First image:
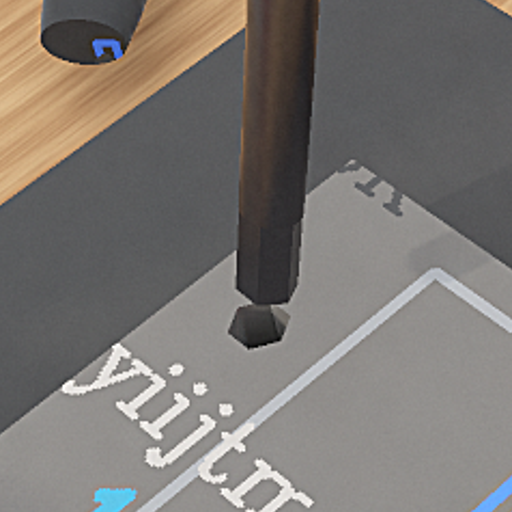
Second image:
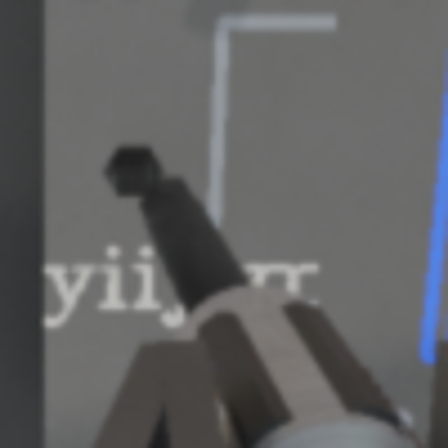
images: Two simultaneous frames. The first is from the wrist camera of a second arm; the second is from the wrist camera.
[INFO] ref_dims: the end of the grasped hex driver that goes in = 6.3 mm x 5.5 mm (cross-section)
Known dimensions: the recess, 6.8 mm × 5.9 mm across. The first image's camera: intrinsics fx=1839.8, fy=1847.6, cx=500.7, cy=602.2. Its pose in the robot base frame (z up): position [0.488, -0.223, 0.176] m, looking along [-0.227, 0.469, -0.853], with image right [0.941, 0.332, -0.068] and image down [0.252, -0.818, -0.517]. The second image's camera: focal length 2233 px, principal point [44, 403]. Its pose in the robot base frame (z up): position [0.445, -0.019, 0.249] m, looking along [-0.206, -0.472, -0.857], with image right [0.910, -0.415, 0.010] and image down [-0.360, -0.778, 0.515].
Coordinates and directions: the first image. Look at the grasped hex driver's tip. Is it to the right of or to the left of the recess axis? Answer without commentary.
right
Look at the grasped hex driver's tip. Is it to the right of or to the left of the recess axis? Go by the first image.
right
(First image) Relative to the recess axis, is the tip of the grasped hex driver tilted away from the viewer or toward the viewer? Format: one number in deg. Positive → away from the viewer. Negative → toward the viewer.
-6
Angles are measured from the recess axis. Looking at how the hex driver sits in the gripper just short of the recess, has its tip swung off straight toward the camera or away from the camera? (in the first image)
Its tip has swung 6° toward the camera.
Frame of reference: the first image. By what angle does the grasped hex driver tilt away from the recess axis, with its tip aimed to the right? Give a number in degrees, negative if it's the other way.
-14
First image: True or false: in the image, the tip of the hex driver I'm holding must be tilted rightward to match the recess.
True
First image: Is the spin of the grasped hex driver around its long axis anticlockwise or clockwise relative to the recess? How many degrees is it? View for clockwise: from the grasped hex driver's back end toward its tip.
0 degrees
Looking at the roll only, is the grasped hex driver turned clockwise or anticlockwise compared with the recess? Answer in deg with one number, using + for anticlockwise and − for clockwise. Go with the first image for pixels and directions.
0
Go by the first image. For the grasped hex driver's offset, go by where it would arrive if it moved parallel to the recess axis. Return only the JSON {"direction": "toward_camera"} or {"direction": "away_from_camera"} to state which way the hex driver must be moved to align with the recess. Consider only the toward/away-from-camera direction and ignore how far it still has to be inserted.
{"direction": "away_from_camera"}
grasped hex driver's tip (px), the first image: [266, 289]
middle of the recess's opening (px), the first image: [259, 324]
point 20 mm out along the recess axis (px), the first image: [221, 187]
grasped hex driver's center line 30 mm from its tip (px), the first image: [282, 23]
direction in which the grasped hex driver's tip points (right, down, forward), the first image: [-0.14, 0.65, 0.75]
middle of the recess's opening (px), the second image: [133, 171]
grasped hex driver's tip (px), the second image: [167, 203]
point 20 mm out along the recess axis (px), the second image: [142, 256]
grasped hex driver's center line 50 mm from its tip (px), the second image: [225, 314]
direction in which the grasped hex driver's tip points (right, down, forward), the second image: [-0.04, -0.27, 0.96]
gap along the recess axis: 7.9 mm
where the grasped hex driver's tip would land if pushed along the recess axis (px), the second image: [163, 171]
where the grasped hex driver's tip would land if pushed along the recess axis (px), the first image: [280, 340]
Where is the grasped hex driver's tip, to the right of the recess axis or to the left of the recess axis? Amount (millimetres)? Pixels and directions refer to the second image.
right, 3.2 mm
